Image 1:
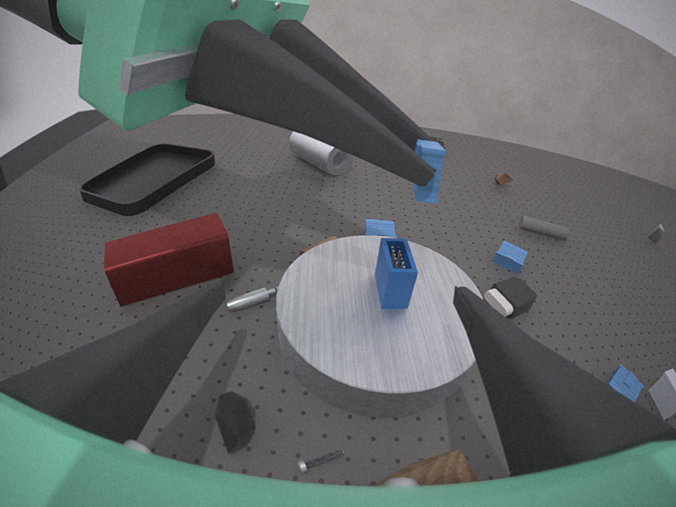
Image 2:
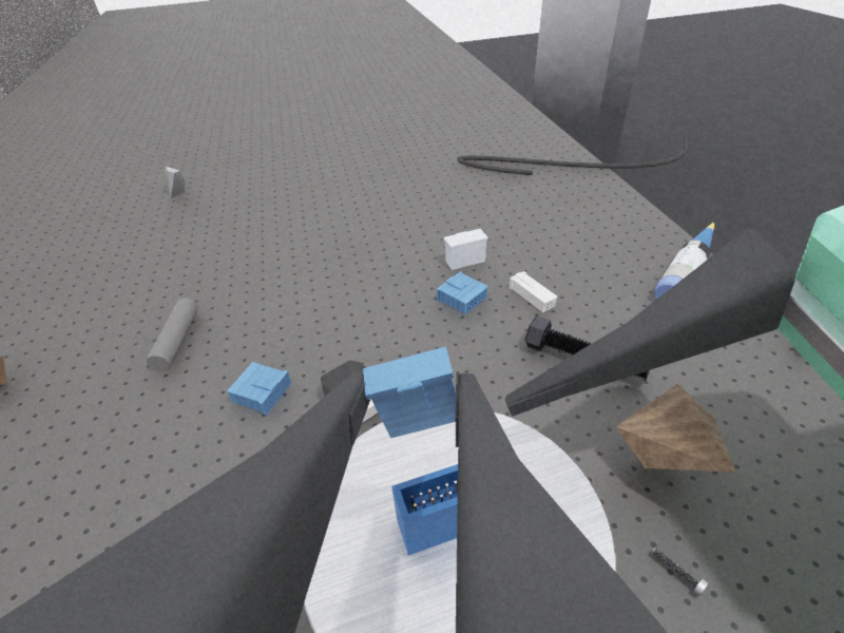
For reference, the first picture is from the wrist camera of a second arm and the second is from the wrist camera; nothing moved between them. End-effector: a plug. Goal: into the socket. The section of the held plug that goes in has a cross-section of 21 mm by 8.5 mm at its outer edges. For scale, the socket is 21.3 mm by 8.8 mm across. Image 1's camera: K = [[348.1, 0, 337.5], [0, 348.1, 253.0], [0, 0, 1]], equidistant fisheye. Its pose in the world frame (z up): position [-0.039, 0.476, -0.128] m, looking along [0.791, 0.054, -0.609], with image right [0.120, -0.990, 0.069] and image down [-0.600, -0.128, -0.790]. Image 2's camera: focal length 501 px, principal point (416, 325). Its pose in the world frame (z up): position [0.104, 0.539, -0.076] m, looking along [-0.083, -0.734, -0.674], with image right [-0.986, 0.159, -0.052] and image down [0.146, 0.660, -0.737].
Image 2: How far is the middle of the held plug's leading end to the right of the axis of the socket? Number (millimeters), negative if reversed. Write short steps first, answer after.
Lower end at (424, 417), socket at (435, 490)
Gap along the axis ≈ 31.6 mm
Pushed straight in, it lands at (428, 476)
Its miss has a component of 6.0 px left
Scale that way ≈ 3.08 px/mm
Offset = 6.0 / 3.08 = 1.9 mm
=> -1.9
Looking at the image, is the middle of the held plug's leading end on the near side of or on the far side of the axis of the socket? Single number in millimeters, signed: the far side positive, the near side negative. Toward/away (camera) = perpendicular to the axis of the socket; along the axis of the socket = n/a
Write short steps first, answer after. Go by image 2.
Image 2: lower end at (424, 417), socket at (435, 490)
Image 1: lower end at (423, 195), socket at (398, 254)
Let g be the gap along the axis, d the offset away from image 2's camera, and s the offset to the right in image 2
s ≈ -2.0 mm
In image 2 it looks 20.0 mm out along the axis: 0.49 g + 0.87 d + 0.01 s = 20.0
In image 1 it looks 26.7 mm out along the axis: 0.81 g + 0.01 d - 0.59 s = 26.7
Solving: g = 31.4 mm, d = 5.3 mm
=> 5.3
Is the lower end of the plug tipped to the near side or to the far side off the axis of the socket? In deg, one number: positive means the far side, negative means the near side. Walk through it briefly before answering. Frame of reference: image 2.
Lower end at (424, 417)
20 mm back along its center line: (408, 374)
If it were straight, that would be at (421, 370)
The difference has a component of 3.0 px to the near side
At about 2.87 px/mm, that's 3.0 / 2.87 = 1.0 mm
Its tail end leans asin(1.0 / 20) = 3° that way, so its lower end points to the far side
=> 3
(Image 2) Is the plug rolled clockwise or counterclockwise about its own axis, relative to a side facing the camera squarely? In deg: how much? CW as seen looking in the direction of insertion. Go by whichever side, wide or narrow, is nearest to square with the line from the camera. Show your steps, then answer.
Across its lower end, its midline runs from (389, 426) to (460, 408)
Square to the camera, that would run from (390, 431) to (458, 404)
So it's rolled about 9° clockwise
=> clockwise, 9°
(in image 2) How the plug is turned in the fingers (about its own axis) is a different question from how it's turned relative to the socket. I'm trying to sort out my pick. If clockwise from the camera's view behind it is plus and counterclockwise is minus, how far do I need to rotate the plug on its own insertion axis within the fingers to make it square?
12°
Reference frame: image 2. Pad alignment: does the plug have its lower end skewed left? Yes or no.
no
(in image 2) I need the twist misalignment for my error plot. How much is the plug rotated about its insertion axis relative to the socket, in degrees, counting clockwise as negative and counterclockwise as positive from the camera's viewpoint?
-11°
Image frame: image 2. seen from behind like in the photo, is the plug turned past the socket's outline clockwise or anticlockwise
clockwise
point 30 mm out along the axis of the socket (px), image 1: (410, 197)
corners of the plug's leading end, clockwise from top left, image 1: (411, 187), (430, 189), (436, 204), (415, 201)
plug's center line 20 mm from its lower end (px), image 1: (429, 148)
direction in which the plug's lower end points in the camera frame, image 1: [-0.06, 0.89, 0.45]
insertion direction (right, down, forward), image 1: [-0.07, 0.79, 0.61]
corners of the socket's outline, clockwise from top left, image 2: (399, 489), (461, 469), (471, 492), (408, 513)
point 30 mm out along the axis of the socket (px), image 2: (432, 435)
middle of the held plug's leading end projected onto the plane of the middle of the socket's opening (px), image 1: (409, 254)
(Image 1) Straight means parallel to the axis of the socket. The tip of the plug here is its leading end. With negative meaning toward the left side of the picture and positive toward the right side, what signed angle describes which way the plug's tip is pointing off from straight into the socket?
+3°
